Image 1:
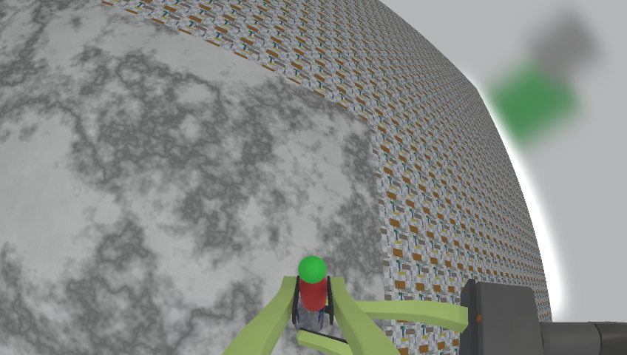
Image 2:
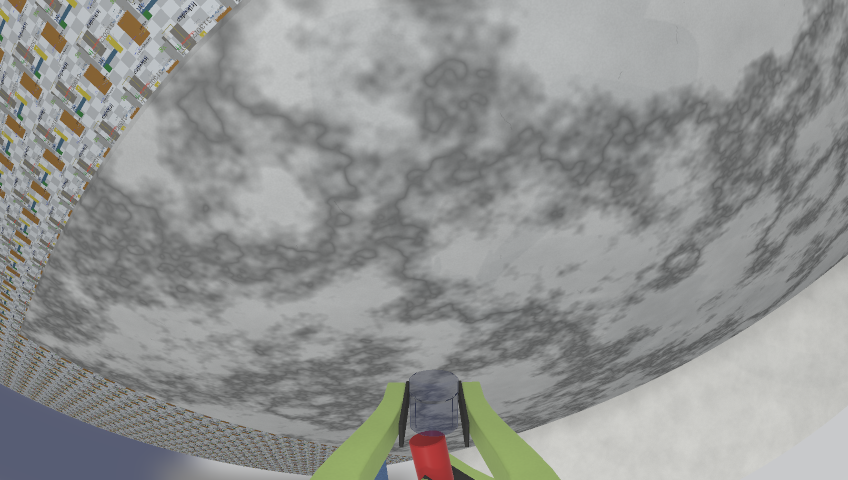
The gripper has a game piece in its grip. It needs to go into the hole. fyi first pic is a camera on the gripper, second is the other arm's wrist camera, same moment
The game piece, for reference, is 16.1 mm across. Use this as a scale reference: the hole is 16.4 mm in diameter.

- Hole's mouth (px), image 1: (308, 306)
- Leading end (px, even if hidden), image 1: (313, 300)
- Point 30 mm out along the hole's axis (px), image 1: (308, 280)
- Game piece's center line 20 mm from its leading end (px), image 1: (313, 287)
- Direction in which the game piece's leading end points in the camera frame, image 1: [0.02, 0.73, 0.68]
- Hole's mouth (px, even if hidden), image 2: (434, 425)
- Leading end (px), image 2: (426, 438)
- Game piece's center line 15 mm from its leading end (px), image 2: (432, 465)
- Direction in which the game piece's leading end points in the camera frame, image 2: [-0.19, -0.98, 0.06]
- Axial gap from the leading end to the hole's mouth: 5.0 mm
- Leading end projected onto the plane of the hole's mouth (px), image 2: (426, 428)
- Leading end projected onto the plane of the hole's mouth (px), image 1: (313, 304)
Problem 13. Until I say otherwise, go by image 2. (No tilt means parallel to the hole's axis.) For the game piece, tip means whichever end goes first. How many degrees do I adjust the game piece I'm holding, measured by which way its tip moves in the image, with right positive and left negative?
10°
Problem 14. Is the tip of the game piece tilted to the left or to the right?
The tip is tilted to the left.
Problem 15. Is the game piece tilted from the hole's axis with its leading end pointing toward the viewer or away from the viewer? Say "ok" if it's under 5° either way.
ok
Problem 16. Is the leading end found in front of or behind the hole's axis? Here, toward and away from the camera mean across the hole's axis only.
In front
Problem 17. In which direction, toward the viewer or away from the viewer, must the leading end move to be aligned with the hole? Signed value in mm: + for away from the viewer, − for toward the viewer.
2.4
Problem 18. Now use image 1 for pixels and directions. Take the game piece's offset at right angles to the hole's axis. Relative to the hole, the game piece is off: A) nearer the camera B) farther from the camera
B
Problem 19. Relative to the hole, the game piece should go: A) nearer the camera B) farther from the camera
A
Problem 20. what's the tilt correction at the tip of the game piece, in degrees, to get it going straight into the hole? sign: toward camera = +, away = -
+10°
